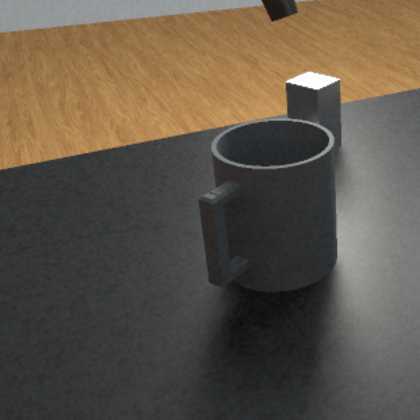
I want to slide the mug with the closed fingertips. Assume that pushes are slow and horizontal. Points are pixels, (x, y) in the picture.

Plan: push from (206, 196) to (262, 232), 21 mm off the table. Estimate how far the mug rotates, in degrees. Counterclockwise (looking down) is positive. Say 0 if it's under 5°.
0
